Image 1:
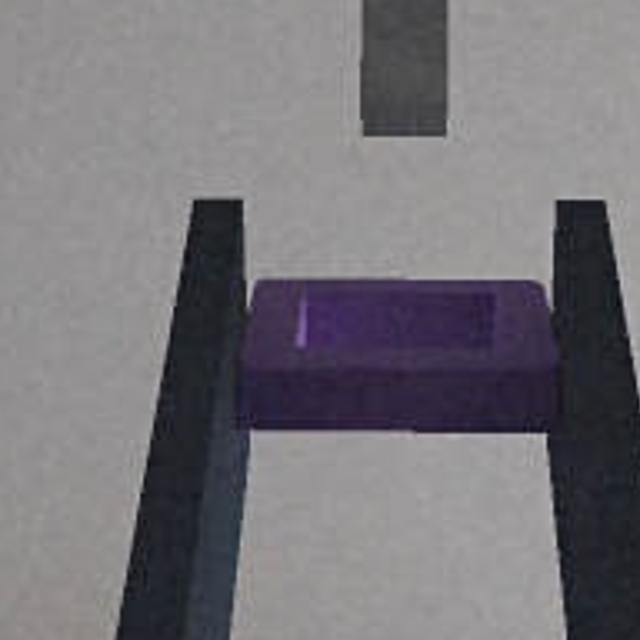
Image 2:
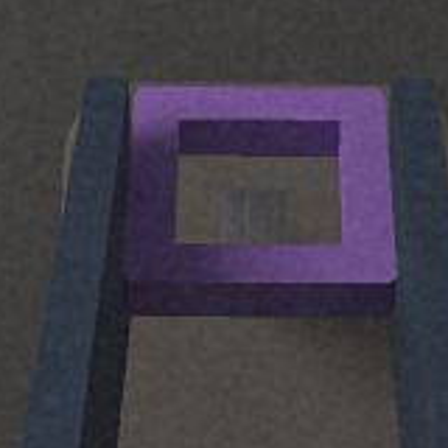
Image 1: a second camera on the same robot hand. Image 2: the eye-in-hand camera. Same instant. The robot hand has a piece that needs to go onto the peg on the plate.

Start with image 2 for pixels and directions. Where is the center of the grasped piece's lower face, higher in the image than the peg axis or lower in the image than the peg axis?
Lower

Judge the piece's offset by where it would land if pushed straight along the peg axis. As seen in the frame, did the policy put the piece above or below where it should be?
Below

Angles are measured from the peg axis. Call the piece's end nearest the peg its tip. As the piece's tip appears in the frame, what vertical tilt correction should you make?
Tip tilted up

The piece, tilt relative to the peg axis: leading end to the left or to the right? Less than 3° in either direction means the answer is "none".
none

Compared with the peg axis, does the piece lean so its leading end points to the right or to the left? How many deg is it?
Left, 1°
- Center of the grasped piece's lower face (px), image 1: x=399, y=318
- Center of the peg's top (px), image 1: x=404, y=119
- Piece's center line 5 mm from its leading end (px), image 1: x=398, y=380
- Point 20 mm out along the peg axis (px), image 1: x=403, y=355
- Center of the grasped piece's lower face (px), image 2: x=259, y=216
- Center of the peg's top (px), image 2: x=255, y=223
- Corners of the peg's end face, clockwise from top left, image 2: x=221, y=188, x=290, y=189, x=290, y=258, x=220, y=258
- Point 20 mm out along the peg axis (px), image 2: x=255, y=196
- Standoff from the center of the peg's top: 18 mm
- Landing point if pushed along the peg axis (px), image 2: x=259, y=238
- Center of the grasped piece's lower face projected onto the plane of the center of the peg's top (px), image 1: x=399, y=112

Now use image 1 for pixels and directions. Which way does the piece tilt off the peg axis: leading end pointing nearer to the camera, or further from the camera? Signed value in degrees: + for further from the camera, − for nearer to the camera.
-34

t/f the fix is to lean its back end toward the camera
true
